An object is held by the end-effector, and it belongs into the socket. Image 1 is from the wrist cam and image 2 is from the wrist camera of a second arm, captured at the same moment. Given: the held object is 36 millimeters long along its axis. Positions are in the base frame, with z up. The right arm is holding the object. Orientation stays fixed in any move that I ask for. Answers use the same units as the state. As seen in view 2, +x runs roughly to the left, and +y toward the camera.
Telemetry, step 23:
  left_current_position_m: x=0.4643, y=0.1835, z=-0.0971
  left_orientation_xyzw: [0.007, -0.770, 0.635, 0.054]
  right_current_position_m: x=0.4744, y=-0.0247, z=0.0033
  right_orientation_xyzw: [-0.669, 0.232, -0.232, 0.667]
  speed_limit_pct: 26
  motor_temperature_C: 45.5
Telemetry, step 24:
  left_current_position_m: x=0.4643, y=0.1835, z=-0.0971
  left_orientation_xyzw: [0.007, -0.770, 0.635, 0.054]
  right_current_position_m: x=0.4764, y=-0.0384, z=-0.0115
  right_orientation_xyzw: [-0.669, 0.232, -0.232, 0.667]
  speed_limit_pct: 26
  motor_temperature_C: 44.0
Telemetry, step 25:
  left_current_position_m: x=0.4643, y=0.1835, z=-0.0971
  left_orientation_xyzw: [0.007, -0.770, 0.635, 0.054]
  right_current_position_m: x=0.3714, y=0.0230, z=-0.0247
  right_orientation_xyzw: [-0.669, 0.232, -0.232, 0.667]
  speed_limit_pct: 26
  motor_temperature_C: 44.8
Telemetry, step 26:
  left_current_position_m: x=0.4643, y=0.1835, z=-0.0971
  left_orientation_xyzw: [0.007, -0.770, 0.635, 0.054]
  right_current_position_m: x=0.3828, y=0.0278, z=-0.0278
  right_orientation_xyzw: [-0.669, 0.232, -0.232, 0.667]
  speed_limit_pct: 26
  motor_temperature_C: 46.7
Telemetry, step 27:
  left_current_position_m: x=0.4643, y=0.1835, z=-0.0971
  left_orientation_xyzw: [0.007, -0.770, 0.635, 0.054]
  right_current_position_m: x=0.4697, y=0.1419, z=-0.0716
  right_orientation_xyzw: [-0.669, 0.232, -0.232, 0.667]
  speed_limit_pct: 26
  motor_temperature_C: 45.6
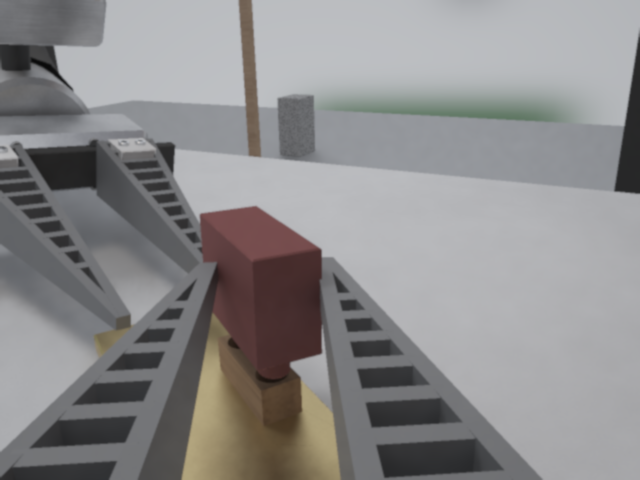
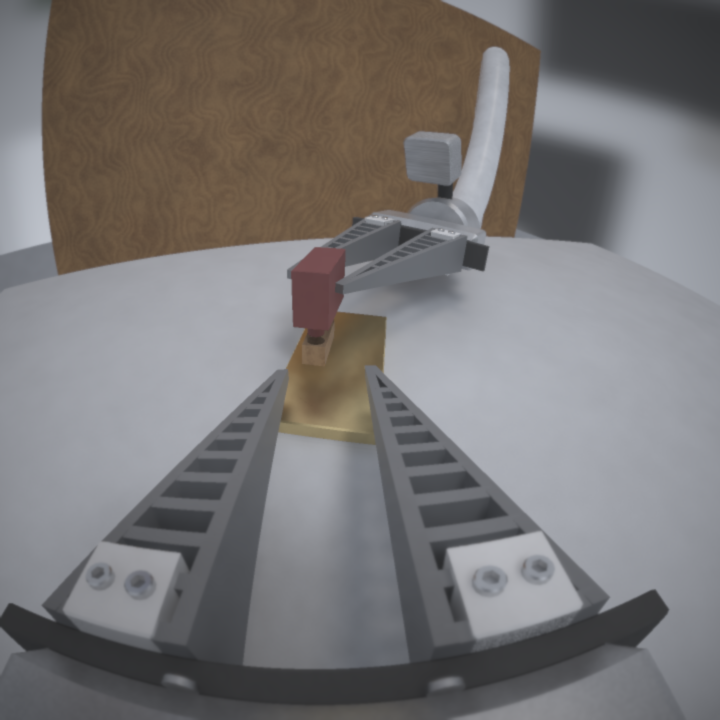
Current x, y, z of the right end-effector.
x=0.4697, y=0.1419, z=-0.0716
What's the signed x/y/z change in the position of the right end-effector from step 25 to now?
x=0.0983, y=0.1189, z=-0.0469
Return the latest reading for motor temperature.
45.6 C
